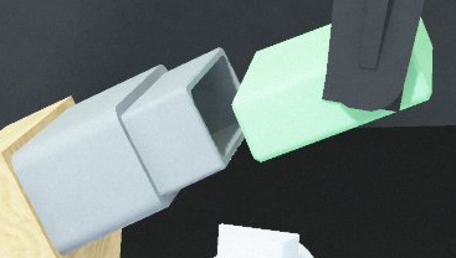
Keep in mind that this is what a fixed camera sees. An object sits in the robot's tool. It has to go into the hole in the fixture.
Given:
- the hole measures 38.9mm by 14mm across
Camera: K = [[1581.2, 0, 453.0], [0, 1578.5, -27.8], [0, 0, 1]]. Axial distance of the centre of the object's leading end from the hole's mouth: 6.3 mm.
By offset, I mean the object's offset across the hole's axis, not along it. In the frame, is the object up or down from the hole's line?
It's down from the line in the frame.
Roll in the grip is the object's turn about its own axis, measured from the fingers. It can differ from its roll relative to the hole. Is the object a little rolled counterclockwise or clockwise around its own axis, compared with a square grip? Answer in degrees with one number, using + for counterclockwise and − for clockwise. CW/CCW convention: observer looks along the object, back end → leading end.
0
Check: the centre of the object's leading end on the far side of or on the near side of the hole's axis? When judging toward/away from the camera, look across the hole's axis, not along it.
near side
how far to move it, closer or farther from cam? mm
farther, 3.8 mm
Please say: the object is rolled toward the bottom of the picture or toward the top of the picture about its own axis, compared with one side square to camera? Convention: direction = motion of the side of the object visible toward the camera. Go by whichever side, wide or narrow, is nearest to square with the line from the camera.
down
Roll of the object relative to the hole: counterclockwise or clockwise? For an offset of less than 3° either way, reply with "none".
counterclockwise
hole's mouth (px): (223, 103)
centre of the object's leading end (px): (254, 105)
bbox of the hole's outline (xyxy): [189, 53, 253, 159]
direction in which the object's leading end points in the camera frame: [-0.93, 0.35, 0.06]
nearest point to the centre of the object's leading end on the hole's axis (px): (252, 89)
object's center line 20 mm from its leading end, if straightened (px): (348, 61)
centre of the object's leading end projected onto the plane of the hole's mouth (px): (225, 119)
